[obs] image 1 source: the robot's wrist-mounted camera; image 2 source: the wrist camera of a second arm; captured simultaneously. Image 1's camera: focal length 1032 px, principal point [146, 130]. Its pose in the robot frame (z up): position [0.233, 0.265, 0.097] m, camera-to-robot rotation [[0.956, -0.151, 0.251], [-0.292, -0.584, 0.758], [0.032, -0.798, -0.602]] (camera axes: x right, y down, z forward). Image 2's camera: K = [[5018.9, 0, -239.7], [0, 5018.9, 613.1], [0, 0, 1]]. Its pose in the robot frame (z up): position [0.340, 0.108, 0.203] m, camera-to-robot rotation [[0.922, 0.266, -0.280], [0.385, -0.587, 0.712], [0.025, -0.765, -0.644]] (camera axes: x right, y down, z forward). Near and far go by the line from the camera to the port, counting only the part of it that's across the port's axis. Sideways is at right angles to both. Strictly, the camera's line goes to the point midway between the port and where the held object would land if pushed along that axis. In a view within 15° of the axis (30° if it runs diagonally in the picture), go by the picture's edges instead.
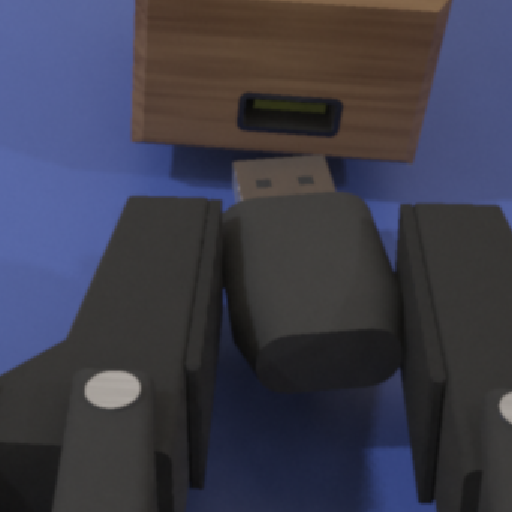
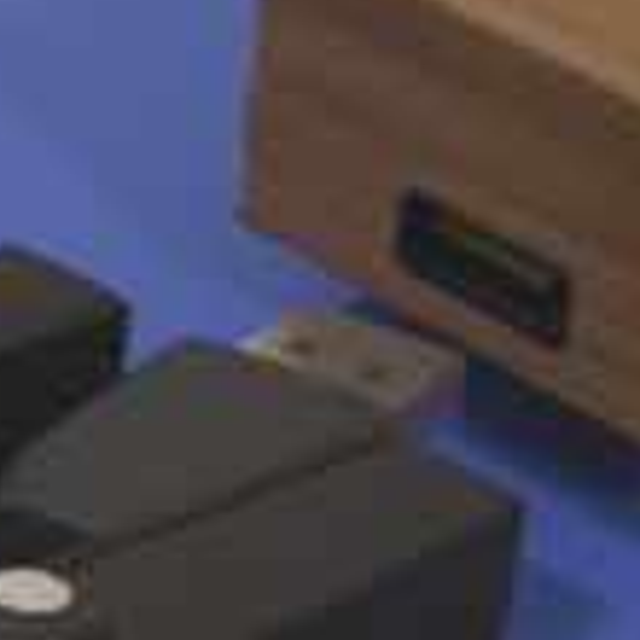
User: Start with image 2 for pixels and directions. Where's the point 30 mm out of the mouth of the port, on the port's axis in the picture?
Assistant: [174, 472]
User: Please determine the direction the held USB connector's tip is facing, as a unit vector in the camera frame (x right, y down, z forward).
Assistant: [0.60, -0.43, 0.67]
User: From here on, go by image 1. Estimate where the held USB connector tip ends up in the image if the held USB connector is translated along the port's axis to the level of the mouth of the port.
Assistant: [276, 134]
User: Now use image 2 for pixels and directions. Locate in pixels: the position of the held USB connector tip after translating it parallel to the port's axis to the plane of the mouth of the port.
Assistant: [461, 304]
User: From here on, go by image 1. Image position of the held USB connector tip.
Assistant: [278, 171]
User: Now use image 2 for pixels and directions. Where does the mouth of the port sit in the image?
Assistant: [483, 269]
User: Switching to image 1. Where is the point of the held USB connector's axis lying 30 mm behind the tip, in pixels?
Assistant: [320, 329]
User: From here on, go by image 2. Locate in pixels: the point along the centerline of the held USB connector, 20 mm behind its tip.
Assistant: [212, 486]
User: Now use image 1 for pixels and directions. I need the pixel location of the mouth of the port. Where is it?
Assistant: [289, 115]
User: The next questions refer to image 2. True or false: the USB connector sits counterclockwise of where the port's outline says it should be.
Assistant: True.
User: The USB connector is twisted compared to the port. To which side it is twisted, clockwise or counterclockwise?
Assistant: Counterclockwise
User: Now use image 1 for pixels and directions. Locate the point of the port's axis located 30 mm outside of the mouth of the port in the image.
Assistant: [296, 272]
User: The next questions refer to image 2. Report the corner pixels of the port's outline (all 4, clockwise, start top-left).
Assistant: [411, 198], [564, 280], [555, 340], [404, 258]
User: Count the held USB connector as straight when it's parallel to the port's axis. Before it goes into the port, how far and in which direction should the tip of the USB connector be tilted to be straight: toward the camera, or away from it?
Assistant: 8° toward the camera
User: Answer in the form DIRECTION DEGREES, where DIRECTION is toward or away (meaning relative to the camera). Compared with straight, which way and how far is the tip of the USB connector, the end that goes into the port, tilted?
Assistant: away 8
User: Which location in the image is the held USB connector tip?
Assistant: [383, 356]
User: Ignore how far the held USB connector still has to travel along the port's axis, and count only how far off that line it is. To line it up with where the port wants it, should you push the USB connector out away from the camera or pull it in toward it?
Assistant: Pull in
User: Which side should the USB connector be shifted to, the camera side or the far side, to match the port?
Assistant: The camera side, 3.5 mm.
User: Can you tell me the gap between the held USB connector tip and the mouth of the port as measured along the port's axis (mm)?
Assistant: 7.9 mm
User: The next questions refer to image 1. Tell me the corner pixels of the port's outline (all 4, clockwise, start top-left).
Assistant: [245, 97], [337, 104], [332, 132], [242, 125]
